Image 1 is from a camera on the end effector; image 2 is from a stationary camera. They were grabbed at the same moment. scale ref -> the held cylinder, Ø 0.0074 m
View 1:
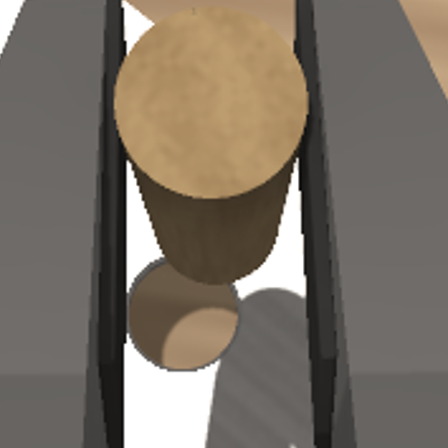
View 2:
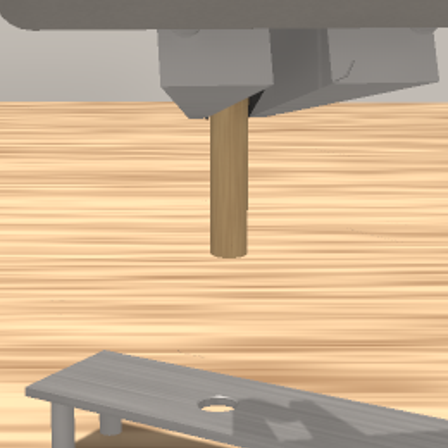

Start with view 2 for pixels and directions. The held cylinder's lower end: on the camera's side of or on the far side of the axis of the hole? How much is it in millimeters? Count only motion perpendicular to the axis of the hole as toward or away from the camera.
1.8 mm to the far side
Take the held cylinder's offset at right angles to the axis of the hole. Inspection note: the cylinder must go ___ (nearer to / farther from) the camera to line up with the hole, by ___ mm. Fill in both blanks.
Nearer to, 1.8 mm
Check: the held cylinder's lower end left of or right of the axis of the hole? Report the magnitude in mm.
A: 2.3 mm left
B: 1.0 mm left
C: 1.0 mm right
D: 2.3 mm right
D
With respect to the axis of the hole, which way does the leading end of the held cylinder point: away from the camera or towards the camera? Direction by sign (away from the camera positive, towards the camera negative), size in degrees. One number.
3
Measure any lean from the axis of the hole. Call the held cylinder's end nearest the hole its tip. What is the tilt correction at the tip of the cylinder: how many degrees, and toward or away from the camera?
3° toward the camera
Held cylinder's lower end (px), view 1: (216, 220)
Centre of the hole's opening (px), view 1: (182, 312)
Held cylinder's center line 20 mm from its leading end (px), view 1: (214, 171)
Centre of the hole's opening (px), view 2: (217, 403)
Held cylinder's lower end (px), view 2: (228, 252)
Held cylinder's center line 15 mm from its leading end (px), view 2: (229, 180)
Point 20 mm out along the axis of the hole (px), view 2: (217, 309)
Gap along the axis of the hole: 31.1 mm
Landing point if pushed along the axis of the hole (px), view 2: (229, 400)
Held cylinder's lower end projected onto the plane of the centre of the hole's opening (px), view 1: (217, 291)
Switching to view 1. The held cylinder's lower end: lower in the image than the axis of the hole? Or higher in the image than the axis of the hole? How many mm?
1.5 mm higher
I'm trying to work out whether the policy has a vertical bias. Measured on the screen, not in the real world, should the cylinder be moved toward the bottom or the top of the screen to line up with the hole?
Bottom
